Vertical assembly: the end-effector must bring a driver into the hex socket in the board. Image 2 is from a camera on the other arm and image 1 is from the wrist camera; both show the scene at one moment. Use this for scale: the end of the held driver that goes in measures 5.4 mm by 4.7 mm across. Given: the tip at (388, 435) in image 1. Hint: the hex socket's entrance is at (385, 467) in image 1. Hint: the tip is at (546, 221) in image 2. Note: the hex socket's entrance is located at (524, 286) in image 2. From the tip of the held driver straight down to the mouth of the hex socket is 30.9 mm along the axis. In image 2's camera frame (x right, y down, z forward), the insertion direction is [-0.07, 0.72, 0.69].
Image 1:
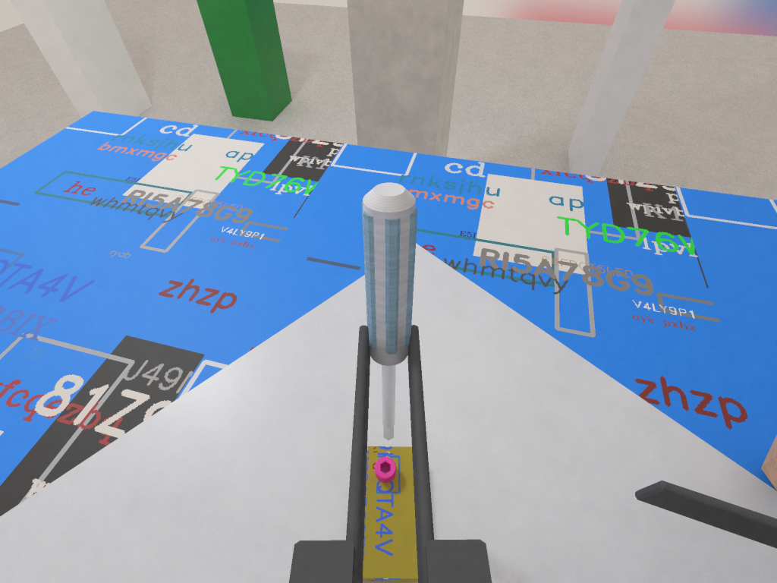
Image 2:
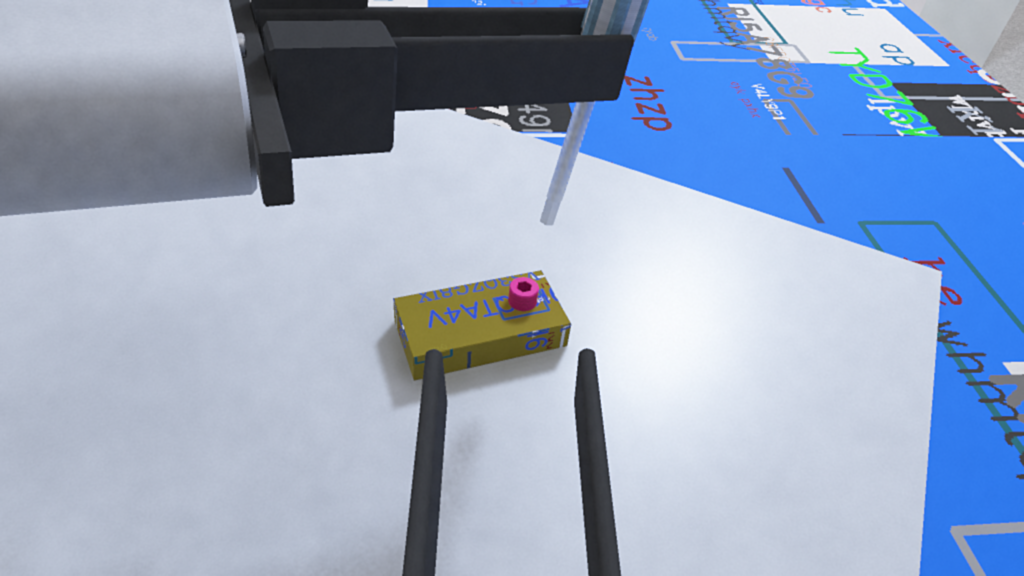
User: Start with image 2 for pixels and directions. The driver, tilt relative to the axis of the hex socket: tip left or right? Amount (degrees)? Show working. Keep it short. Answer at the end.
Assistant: Tip at (546, 221)
50 mm back along its center line: (590, 86)
If it were straight, that would be at (564, 86)
The difference has a component of 26.0 px right
At about 3.44 px/mm, that's 26.0 / 3.44 = 7.6 mm
Its rear end leans asin(7.6 / 50) = 9° that way, so its tip points left
Answer: 9 degrees left
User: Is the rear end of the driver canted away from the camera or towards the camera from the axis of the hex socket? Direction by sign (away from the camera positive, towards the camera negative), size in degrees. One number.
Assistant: +4
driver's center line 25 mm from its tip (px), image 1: (388, 403)
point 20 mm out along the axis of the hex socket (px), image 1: (384, 453)
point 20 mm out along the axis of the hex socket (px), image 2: (529, 245)
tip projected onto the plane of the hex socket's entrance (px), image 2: (537, 287)
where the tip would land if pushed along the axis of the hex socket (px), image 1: (389, 458)
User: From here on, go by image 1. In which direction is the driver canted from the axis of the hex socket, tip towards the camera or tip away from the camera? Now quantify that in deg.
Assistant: 9 degrees towards
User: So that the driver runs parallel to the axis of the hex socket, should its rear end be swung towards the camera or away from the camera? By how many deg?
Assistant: 9 degrees towards
